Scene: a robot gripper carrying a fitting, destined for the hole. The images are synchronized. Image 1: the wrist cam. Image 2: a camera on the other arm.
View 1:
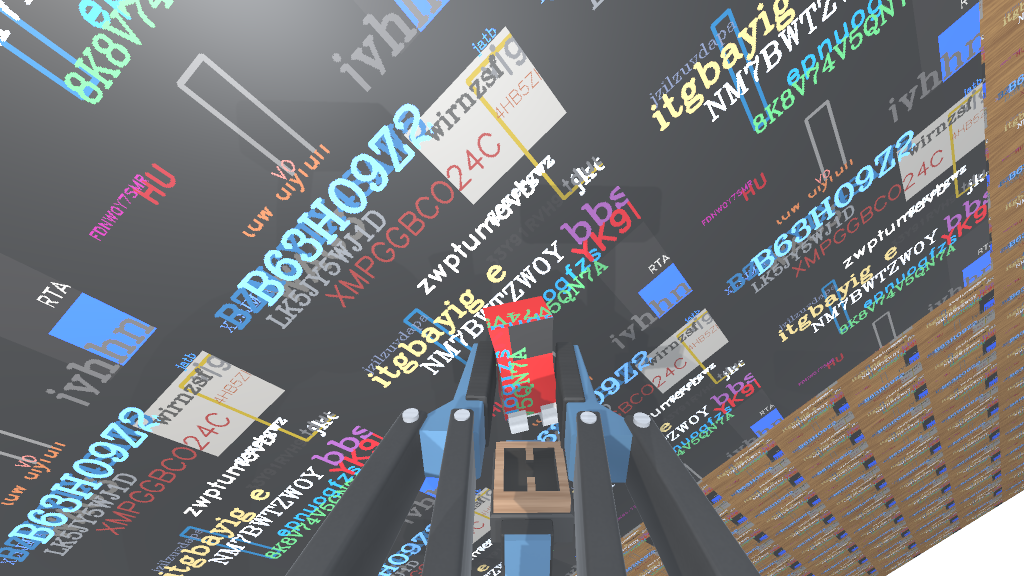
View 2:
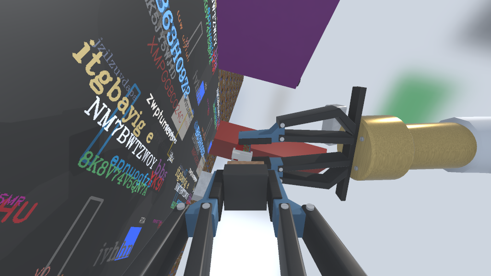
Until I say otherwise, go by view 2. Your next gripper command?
Tilt the fitting's rear end 5° to the left and 7° further from the camera, pivoting on its tip. Turn it 11° clockwise, as seen from its rear end. Move the fitting 5 mm to the right. Then guide it straight in.

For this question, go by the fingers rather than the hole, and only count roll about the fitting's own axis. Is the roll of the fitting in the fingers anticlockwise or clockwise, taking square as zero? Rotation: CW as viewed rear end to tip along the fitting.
Anticlockwise
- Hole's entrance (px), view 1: (530, 468)
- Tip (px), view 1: (530, 410)
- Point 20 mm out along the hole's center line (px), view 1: (530, 432)
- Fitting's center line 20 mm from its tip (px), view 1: (525, 374)
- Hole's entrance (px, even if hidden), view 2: (245, 176)
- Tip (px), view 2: (240, 162)
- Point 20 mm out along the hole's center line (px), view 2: (245, 165)
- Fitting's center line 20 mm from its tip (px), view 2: (242, 152)
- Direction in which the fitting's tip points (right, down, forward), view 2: [-0.10, 0.46, -0.88]
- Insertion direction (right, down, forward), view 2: [0.00, 0.35, -0.94]
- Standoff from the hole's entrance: 27 mm
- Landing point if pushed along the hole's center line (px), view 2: (239, 176)
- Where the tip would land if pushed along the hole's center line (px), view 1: (529, 458)

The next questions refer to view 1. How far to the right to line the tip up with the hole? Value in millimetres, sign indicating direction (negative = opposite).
0
